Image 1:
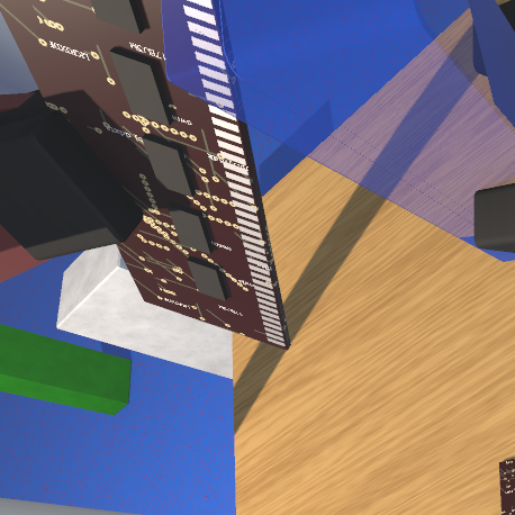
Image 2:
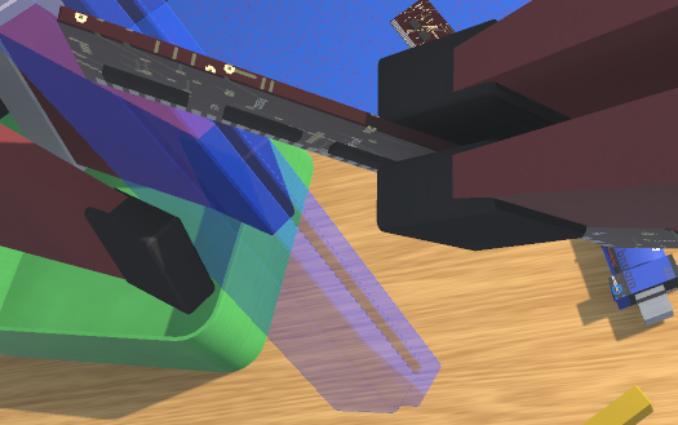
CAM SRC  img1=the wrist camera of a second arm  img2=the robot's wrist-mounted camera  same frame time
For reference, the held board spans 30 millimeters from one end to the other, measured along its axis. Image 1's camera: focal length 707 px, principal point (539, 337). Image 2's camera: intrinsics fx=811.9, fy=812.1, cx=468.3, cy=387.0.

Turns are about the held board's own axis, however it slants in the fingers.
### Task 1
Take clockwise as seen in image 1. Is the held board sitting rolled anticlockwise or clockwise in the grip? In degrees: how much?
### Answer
Anticlockwise, 12 deg
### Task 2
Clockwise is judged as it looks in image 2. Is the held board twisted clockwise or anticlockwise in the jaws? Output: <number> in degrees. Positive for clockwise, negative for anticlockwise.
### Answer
+12
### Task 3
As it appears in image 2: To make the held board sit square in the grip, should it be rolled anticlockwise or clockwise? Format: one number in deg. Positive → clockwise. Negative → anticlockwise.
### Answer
-12
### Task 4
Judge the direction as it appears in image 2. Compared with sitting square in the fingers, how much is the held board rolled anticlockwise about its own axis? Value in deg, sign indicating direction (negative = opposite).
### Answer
-12
